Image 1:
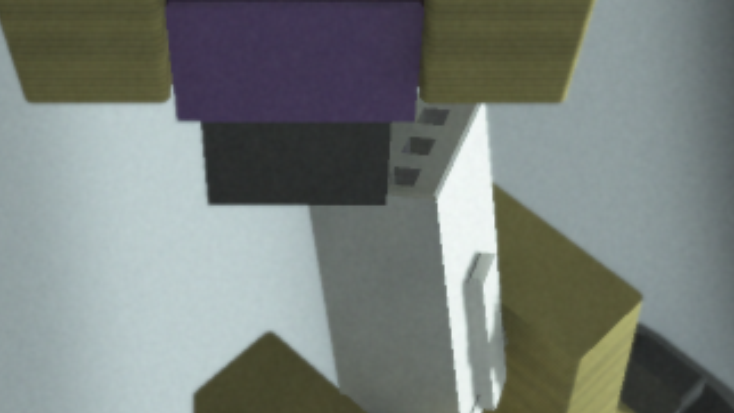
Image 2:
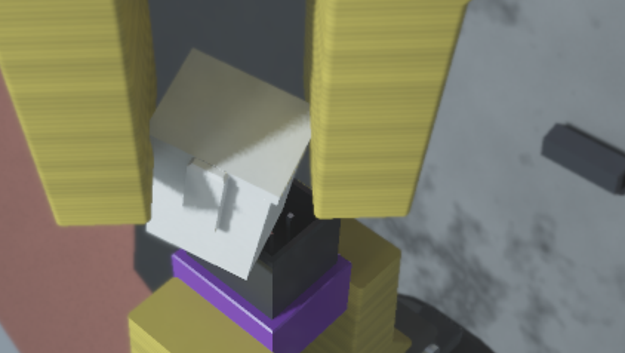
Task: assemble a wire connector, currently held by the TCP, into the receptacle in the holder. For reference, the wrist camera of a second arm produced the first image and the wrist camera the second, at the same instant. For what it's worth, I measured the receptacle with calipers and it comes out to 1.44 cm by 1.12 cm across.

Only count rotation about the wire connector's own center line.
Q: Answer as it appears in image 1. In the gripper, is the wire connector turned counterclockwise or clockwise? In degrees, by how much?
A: Counterclockwise, 27.2°
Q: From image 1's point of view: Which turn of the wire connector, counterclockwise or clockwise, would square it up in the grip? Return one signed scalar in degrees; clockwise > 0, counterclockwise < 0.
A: 27.2
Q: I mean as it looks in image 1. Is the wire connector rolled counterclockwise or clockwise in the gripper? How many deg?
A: Counterclockwise, 27.2°
